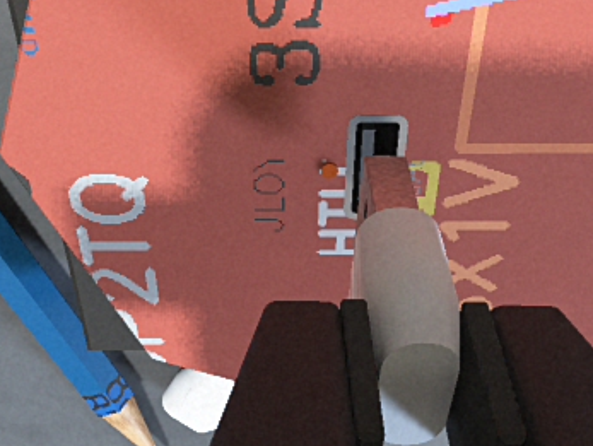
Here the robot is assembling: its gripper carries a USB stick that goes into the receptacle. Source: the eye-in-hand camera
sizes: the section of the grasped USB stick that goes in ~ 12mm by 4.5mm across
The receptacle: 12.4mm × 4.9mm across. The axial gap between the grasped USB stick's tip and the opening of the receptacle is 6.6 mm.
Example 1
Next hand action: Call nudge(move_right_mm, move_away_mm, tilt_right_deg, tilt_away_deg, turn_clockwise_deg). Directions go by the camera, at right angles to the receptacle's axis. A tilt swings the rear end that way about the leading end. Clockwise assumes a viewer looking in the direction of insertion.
nudge(0.0, 0.0, -1, 1, -3)
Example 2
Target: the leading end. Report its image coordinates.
(378,202)
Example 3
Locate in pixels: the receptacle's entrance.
(374,169)
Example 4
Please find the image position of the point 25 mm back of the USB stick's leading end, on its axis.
(408,361)
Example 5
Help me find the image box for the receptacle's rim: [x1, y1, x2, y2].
[350, 122, 400, 213]
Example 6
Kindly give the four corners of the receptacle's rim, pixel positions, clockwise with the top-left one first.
(356,122), (400,122), (391,212), (350,213)
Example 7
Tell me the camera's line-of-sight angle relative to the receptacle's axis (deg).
33.1°
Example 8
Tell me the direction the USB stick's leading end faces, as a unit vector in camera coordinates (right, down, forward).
[0.00, -0.65, 0.76]
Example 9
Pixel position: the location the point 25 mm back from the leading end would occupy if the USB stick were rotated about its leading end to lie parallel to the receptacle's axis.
(401,366)
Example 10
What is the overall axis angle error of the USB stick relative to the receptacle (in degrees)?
1.7°
